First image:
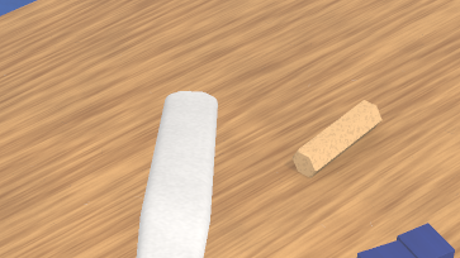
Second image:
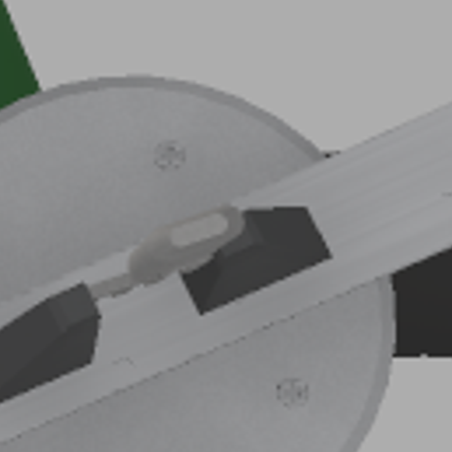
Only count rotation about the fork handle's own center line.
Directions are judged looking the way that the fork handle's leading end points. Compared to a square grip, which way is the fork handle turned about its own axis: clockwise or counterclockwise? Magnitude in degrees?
Counterclockwise, 5°
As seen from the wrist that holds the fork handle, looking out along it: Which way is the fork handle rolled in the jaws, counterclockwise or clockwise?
Counterclockwise
